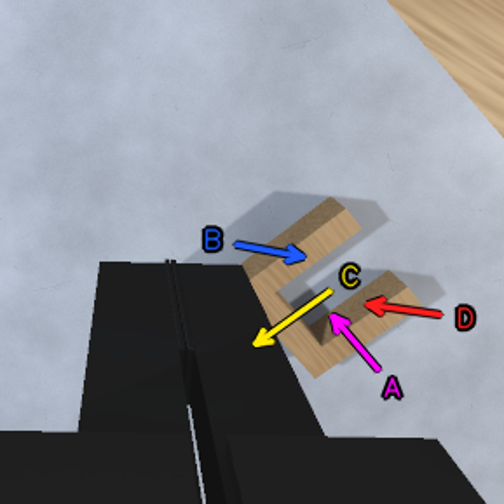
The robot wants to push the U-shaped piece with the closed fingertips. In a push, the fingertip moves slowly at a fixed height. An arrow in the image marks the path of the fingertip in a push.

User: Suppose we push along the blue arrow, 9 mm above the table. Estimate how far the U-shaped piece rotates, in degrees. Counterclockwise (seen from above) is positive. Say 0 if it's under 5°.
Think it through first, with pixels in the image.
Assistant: The push goes from (236, 244) to (302, 256).
In the image, it goes mostly right.
The center of mass is at (312, 295).
The push's line passes above the center of mass.
Pushing right, above the center of mass, turns it clockwise.
Answer: -23
